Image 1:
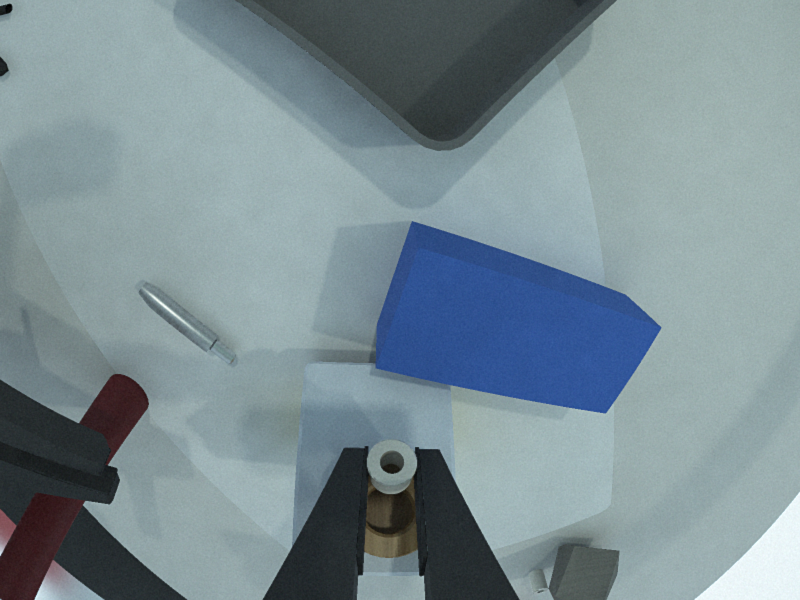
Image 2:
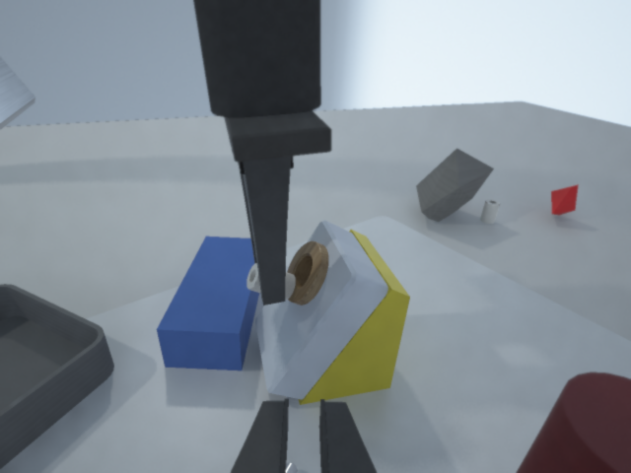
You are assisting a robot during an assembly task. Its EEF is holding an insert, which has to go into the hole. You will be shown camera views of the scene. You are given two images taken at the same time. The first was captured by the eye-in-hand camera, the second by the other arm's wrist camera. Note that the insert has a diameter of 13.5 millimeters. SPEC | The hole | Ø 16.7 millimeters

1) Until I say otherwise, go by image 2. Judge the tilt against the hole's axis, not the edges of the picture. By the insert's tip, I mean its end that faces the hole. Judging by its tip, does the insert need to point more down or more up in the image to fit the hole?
down
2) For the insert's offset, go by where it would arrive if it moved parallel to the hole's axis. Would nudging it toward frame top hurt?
No
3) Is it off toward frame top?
No
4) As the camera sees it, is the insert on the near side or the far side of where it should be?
the far side
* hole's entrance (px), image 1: (388,508)
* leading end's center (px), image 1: (390,473)
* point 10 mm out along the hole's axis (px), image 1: (390,507)
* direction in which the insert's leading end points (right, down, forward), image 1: [-0.03, 0.58, 0.82]
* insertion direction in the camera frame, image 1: [-0.05, 0.55, 0.83]
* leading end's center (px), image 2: (288,287)
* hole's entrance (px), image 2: (301,270)
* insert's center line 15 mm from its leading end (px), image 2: (261,278)
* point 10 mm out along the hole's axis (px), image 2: (284,264)
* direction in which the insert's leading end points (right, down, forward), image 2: [0.83, 0.32, 0.46]
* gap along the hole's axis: 0.7 mm
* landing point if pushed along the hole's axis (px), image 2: (289,287)
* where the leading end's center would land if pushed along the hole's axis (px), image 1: (390,473)
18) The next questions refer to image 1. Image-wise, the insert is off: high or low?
High
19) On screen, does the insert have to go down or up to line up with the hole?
Down
